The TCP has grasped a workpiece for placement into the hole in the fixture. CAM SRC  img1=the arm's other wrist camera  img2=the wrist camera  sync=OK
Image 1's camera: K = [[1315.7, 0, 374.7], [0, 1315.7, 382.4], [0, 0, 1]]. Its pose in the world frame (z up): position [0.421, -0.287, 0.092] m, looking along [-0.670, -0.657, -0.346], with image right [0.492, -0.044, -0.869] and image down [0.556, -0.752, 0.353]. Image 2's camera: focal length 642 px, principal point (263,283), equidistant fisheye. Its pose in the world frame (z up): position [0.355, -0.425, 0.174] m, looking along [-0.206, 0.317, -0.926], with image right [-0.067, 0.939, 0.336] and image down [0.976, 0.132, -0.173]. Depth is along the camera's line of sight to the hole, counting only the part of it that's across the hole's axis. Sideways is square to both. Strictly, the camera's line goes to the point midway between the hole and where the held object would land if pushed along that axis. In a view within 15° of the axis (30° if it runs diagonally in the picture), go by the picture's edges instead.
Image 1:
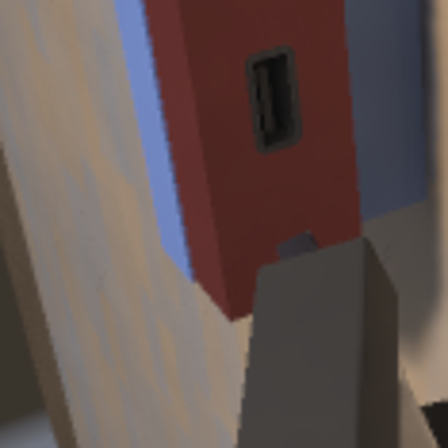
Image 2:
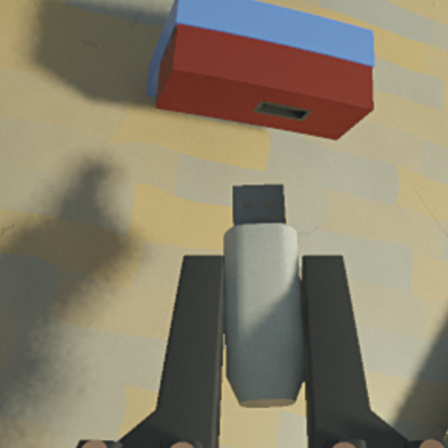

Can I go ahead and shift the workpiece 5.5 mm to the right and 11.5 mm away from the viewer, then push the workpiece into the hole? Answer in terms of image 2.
Not yet. Tilt the workpiece's back end 4° to the left and 14° away from the viewer, pivoting on its tip. Twist it 20° clockwise, as seen from its back end. Then make that move, and push it straight in.
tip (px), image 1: (312,272)
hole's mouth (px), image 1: (274,100)
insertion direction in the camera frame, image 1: [-0.49, -0.53, 0.69]
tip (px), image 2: (257,189)
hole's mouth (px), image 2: (282,111)
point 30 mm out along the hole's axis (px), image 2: (279,218)
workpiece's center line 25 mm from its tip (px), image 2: (262,285)
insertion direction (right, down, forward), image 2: [0.03, -0.98, 0.20]
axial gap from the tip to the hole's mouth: 26.6 mm
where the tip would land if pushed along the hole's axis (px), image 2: (261,89)
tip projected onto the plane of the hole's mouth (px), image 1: (222,179)
